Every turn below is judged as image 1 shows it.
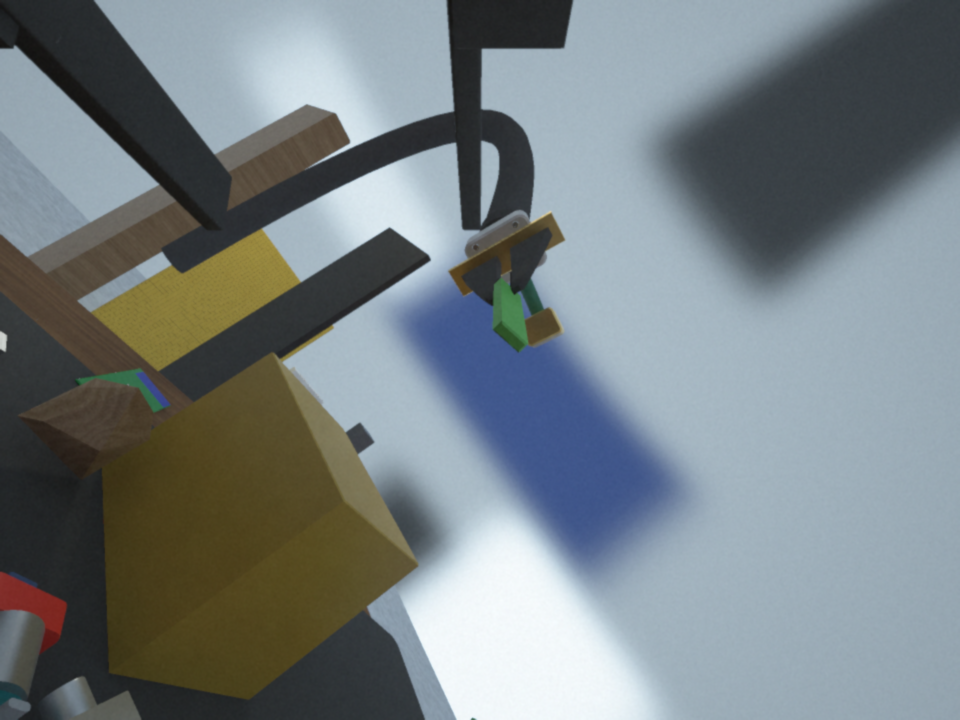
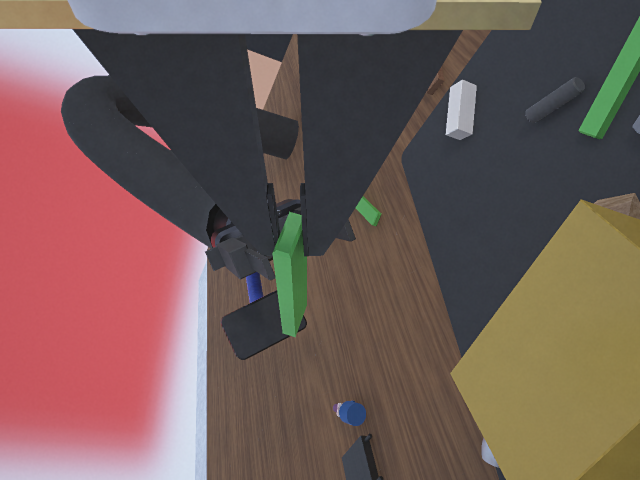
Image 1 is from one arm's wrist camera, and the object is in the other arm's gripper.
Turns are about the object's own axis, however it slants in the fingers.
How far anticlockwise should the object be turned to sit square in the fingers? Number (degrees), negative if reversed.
-18
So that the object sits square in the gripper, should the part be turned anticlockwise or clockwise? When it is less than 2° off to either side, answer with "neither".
Clockwise
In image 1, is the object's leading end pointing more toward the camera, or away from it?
Toward
